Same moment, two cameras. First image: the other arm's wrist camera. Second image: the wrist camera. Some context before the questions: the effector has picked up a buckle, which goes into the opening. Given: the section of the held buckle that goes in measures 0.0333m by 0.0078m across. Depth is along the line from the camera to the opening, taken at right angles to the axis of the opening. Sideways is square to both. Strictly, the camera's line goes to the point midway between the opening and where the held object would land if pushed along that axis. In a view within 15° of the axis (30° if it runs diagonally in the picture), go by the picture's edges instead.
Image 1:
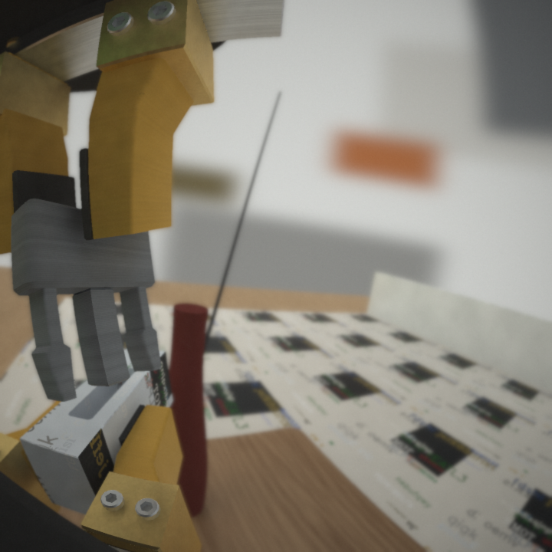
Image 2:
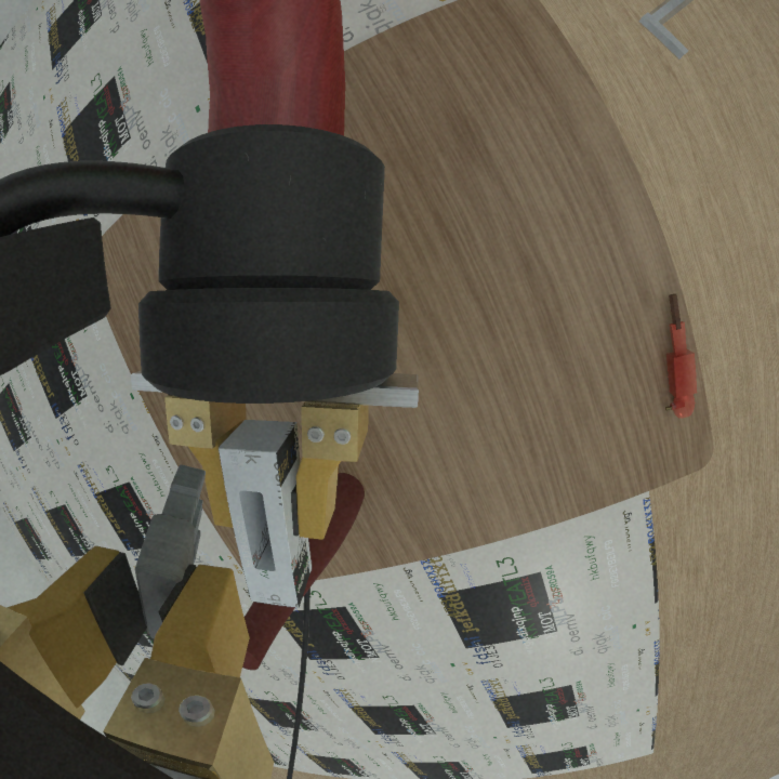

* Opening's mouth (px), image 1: (105, 389)
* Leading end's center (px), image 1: (109, 382)
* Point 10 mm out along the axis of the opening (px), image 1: (99, 359)
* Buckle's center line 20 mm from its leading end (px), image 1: (92, 294)
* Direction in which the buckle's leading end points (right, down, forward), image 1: [0.20, 0.98, -0.08]
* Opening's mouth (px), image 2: (257, 533)
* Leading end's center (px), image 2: (190, 503)
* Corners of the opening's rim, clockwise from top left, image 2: (238, 490), (262, 492), (276, 571), (254, 568)
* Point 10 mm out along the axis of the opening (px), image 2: (248, 552)
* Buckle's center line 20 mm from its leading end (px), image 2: (175, 556)
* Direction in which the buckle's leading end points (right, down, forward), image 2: [-0.13, -0.51, 0.85]
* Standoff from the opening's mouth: 13.5 mm
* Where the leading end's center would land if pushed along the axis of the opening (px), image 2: (208, 481)
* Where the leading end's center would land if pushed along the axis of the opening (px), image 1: (121, 431)
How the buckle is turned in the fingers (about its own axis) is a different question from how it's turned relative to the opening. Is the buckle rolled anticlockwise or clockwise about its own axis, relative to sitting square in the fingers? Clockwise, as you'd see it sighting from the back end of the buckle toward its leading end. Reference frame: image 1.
Clockwise
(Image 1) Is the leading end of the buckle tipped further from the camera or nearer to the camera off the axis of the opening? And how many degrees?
16.8° nearer
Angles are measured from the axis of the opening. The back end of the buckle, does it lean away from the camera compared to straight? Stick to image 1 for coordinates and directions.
Yes
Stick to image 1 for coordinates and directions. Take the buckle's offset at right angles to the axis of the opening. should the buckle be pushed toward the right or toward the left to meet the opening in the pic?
toward the left
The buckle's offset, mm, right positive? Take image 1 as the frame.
1.3 mm
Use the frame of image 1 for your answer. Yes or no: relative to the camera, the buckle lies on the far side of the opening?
No
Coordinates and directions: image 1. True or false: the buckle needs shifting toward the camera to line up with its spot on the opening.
False
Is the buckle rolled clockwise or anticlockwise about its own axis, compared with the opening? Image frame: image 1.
Clockwise
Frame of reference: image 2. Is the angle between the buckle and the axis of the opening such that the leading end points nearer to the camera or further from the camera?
Nearer
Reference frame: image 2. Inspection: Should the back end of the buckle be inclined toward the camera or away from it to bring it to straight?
The back end should be inclined 3.7° toward the camera.
